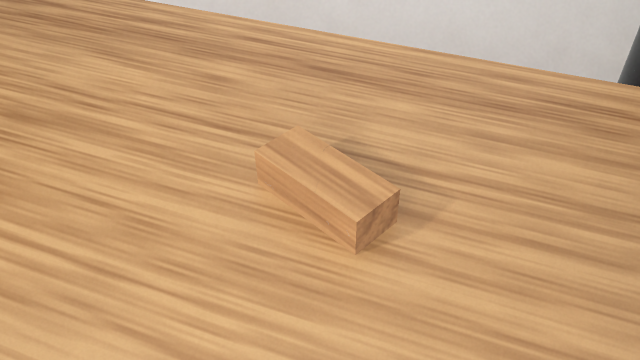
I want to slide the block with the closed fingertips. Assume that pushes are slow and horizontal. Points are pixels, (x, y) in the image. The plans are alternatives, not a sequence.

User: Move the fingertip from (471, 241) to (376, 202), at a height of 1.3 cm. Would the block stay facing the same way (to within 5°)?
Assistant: Yes.

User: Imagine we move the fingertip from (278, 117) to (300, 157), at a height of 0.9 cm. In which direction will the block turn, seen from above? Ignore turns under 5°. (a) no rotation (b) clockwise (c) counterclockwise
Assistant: a

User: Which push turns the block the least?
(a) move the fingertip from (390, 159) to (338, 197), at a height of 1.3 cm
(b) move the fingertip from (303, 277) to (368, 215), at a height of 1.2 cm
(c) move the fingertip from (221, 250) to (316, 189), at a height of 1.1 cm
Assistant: (c)

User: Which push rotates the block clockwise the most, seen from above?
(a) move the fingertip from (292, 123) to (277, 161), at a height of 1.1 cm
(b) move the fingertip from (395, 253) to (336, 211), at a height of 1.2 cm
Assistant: (b)
